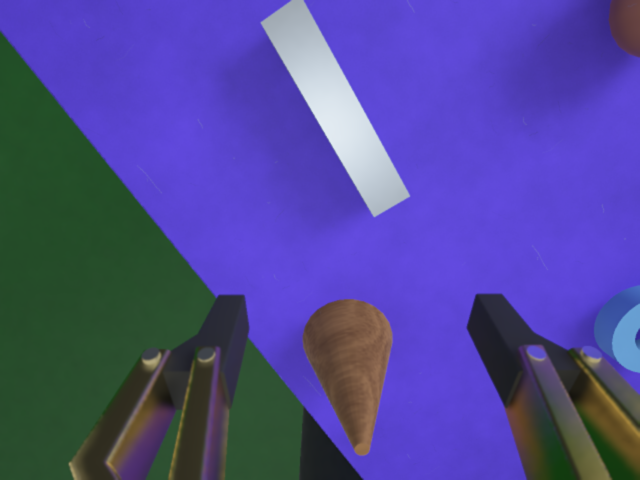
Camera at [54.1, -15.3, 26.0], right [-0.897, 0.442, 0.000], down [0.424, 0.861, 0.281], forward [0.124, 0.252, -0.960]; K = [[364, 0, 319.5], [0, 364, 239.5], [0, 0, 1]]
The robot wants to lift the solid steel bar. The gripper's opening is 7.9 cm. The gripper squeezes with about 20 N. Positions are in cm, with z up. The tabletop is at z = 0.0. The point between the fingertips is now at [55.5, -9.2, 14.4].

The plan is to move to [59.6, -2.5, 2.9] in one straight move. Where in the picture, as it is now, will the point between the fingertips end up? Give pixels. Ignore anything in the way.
[328, 335]

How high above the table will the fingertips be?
2.9 cm

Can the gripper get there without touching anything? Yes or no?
No

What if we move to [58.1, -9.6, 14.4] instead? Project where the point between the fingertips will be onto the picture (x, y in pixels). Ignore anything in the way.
[288, 332]

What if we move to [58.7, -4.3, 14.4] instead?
[338, 443]

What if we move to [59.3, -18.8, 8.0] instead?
[186, 114]
